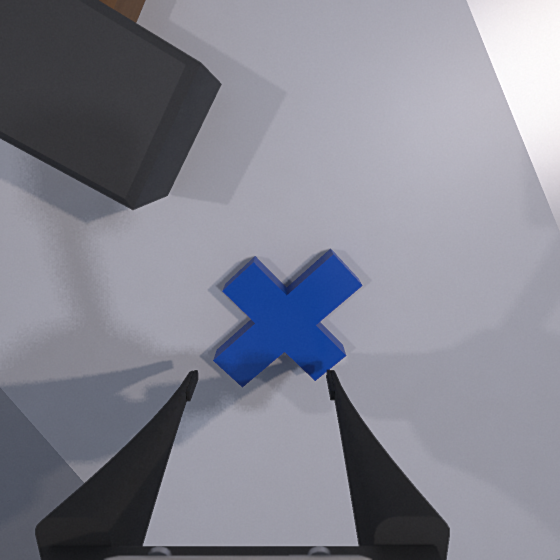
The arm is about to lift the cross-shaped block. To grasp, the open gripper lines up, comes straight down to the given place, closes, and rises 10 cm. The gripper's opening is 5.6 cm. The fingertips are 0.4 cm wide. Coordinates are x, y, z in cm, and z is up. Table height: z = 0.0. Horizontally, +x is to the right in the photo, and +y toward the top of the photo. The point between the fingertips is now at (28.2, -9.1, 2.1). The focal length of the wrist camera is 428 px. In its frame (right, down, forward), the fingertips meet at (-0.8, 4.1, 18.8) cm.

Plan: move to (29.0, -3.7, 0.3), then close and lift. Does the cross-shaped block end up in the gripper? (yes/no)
no
